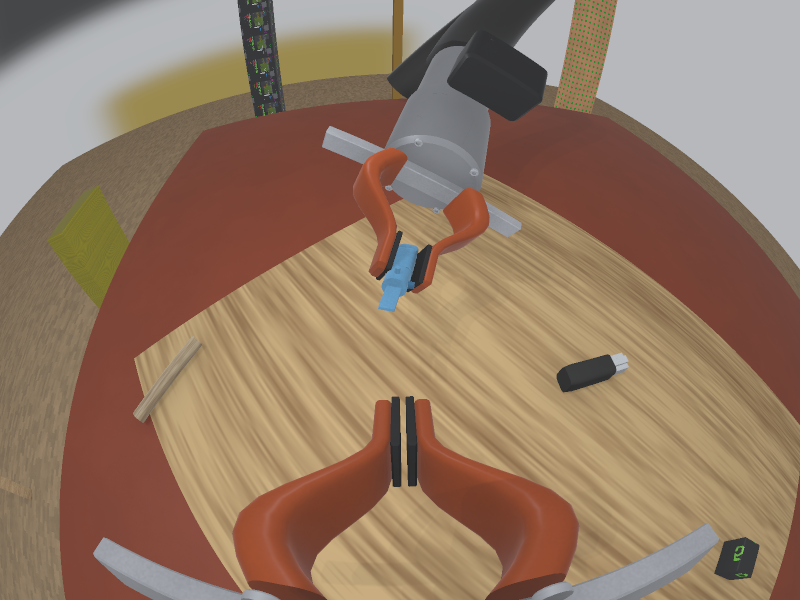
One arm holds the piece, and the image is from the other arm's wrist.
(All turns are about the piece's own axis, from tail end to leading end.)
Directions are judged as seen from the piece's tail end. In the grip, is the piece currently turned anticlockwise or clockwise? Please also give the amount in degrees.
22° clockwise
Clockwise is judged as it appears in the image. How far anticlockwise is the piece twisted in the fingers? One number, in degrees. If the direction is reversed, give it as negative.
22
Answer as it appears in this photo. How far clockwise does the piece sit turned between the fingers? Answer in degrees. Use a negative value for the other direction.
-22
